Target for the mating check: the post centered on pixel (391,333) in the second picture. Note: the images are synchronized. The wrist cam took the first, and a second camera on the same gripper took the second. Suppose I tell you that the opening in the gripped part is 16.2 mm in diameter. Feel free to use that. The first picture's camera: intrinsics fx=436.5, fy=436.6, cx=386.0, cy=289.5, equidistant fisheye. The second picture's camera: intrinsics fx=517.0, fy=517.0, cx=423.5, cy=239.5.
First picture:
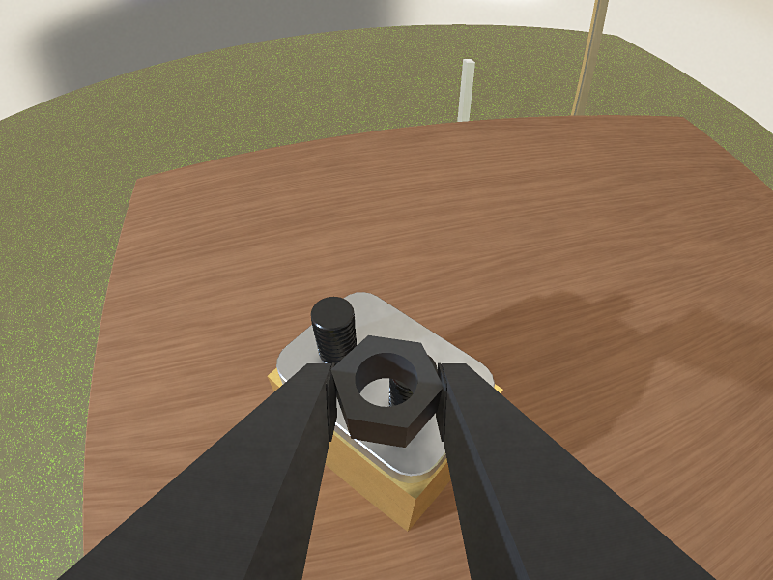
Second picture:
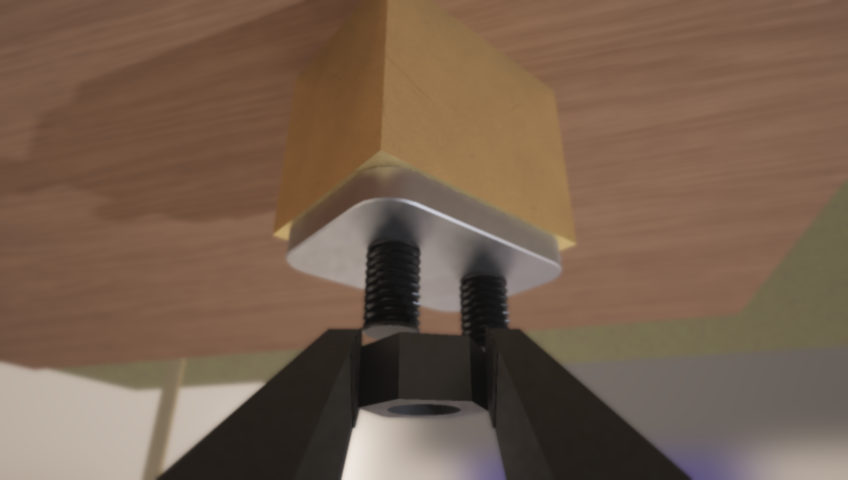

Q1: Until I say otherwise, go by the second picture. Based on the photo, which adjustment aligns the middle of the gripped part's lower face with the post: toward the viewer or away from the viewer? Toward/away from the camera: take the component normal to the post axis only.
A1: Away
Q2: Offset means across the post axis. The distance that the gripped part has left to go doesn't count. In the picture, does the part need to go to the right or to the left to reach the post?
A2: It needs to go to the left.
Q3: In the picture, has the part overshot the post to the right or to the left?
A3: It has overshot to the right.
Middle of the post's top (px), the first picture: x=413, y=369
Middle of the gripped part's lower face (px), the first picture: x=386, y=402
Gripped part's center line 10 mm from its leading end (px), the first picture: x=386, y=385
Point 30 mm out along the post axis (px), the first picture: x=419, y=310
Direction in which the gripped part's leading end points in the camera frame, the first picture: [0.00, 0.67, 0.74]
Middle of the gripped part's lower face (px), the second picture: x=424, y=348
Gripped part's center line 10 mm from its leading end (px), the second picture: x=424, y=393
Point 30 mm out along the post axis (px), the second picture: x=387, y=454
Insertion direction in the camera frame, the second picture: [0.00, -0.89, 0.45]
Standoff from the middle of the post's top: 8.6 mm
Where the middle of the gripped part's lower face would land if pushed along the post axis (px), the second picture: x=424, y=313
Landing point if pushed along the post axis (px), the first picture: x=386, y=415
